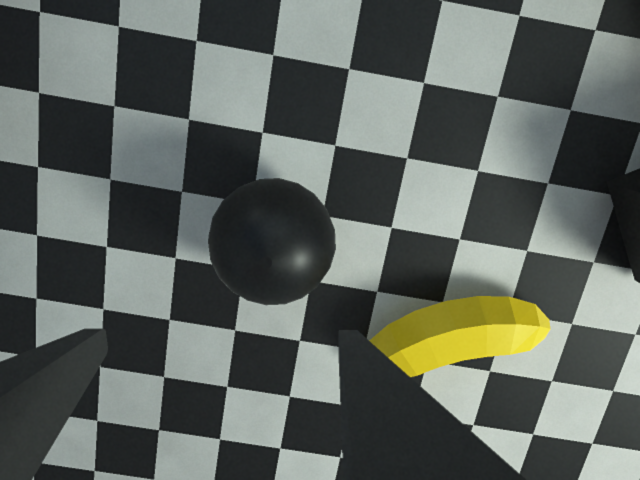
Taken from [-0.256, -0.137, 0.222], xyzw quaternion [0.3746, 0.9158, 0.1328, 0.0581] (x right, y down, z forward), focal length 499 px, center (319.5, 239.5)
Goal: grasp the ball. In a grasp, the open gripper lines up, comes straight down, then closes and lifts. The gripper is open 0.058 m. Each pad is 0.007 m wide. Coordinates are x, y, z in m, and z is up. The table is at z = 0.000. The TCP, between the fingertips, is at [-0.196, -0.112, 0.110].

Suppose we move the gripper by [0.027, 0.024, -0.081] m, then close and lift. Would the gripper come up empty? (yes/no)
yes

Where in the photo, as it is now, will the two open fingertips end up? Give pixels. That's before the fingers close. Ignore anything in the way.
[190, 324] and [326, 325]

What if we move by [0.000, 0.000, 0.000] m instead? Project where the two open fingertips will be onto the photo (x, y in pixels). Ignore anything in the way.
[106, 339] and [338, 340]

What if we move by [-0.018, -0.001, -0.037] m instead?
[187, 245] and [373, 246]
